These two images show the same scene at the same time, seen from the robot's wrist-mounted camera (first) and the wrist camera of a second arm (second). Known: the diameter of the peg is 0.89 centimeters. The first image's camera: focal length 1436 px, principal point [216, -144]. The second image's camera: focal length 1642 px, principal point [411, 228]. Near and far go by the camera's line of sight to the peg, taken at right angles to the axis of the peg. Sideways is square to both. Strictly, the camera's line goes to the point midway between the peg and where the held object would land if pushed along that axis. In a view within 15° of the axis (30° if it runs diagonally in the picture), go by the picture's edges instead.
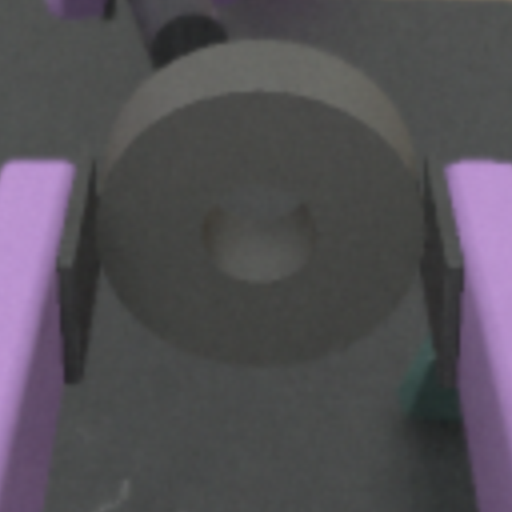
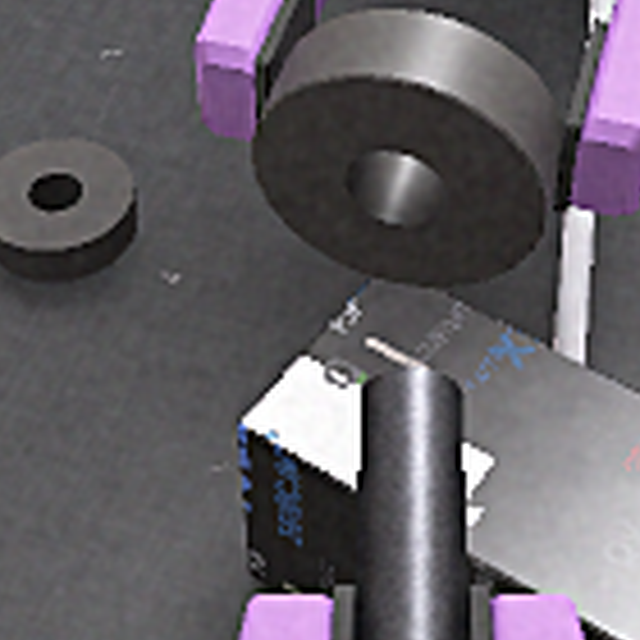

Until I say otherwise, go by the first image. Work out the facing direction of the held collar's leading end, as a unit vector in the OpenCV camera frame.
[0.03, -0.36, 0.93]
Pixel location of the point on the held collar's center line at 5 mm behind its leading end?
[259, 206]
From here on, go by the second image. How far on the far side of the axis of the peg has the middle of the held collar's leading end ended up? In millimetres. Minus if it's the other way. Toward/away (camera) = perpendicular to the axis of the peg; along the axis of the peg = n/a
0.7
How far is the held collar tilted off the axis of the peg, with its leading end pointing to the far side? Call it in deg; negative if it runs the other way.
-1
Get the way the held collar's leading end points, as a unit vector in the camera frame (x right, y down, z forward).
[-0.25, 0.73, -0.63]
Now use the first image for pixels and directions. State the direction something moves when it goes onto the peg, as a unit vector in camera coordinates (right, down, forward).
[-0.23, -0.34, 0.91]
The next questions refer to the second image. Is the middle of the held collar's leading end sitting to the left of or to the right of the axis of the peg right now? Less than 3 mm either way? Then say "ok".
ok
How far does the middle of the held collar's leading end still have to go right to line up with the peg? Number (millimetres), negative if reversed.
1.5
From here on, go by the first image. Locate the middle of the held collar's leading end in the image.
[259, 175]
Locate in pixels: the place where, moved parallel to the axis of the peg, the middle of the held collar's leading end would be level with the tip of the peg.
[203, 54]
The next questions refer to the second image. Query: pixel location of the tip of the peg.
[411, 397]
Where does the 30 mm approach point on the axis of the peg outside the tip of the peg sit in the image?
[411, 140]
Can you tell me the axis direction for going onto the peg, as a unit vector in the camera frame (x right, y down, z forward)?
[0.00, 0.77, -0.64]
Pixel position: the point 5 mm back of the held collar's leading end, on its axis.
[409, 152]
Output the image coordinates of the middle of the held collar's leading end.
[395, 189]
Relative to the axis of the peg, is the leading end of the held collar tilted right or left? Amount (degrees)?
left, 15 degrees
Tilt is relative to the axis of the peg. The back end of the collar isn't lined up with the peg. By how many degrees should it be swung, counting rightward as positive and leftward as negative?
-15°
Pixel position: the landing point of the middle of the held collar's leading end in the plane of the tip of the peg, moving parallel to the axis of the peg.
[394, 402]
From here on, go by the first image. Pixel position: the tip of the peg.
[190, 50]
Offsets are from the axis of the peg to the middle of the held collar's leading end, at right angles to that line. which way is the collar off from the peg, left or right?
right
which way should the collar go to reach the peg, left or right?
left
